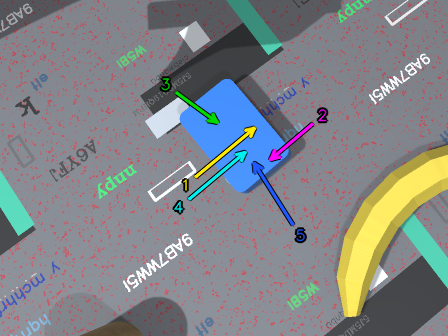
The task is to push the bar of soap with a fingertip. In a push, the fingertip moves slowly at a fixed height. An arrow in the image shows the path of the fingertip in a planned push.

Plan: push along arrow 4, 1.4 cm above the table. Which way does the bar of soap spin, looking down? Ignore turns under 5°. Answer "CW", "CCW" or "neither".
CCW
